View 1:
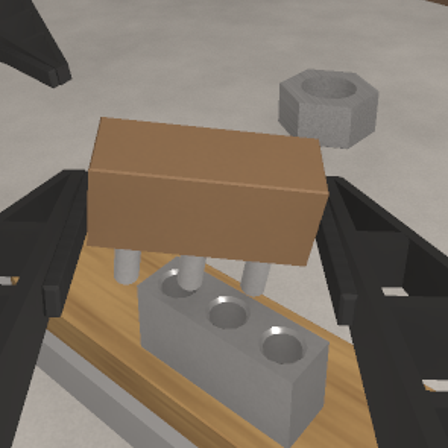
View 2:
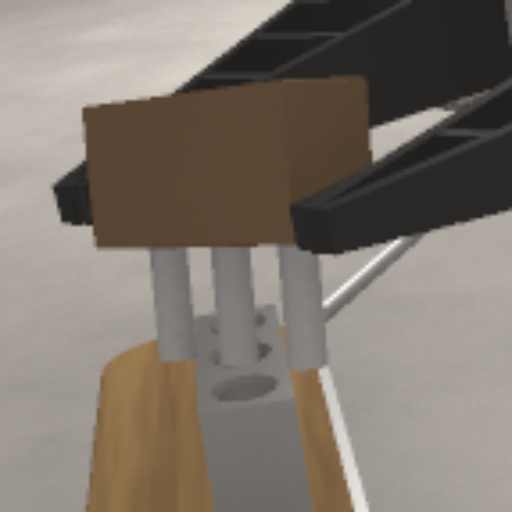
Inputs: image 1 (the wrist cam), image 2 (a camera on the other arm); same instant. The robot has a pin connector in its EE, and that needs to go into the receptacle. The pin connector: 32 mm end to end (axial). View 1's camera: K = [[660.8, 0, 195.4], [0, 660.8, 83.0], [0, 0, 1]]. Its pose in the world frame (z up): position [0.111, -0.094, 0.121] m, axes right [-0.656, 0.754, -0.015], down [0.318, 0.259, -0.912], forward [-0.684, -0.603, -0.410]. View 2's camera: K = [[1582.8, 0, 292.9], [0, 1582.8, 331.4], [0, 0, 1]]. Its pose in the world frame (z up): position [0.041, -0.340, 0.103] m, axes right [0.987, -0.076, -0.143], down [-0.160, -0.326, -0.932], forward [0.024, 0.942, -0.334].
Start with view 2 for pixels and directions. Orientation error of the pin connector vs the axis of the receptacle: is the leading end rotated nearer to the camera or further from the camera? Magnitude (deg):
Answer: nearer, 13 deg
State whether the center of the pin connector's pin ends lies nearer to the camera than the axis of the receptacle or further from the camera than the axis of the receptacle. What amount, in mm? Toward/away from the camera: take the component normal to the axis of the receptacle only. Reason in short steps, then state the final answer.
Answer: View 2: leading end at [240, 362], receptacle at [239, 354]
View 1: leading end at [189, 280], receptacle at [227, 312]
Let g be the gap along the axis, d the offset away from view 2's camera, and s the offset to the right in view 2
s ≈ -0.1 mm
In view 2 it looks -1.1 mm out along the axis: 0.94 g + 0.34 d = -1.1
In view 1 it looks -7.2 mm across the axis (right is positive): 0.79 d - 0.61 s = -7.2
Solving: g = 2.2 mm, d = -9.2 mm
Final answer: nearer, 9.2 mm
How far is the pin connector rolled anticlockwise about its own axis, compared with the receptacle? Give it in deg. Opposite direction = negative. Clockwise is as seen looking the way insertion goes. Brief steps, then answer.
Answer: Across its leading end, its midline runs from [226, 365] to [253, 360]
Matched to the receptacle, that would run from [222, 364] to [257, 361]
So it's rolled about 40° anticlockwise
Final answer: 40
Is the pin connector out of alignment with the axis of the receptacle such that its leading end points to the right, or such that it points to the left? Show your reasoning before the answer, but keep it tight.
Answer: Leading end at [240, 362]
30 mm back along its center line: [218, 113]
If it were straight, that would be at [199, 120]
The difference has a component of 20.0 px to the right
At about 8.58 px/mm, that's 20.0 / 8.58 = 2.3 mm
Its top leans asin(2.3 / 30) = 4° that way, so its leading end points to the left
Final answer: left
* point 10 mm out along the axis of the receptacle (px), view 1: [228, 268]
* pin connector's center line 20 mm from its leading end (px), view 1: [201, 206]
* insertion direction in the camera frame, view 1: [0.02, 0.91, 0.41]
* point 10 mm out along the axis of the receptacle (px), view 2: [227, 279]
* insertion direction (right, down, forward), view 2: [0.14, 0.93, 0.33]
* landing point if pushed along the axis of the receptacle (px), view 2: [242, 379]
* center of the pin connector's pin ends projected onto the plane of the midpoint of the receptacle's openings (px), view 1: [189, 289]
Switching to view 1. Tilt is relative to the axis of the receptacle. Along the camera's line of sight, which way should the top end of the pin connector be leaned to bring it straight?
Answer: Away from the camera
